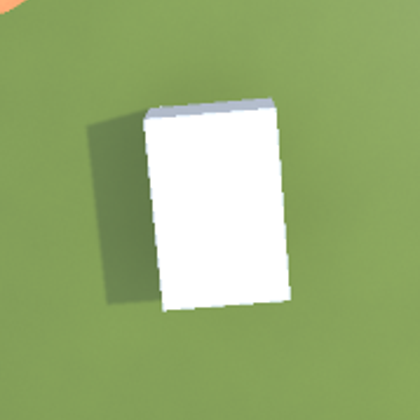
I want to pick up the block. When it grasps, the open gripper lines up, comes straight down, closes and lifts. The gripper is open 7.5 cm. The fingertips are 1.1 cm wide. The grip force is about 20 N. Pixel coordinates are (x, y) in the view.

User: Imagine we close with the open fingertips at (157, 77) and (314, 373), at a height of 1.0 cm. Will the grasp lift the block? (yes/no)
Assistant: yes
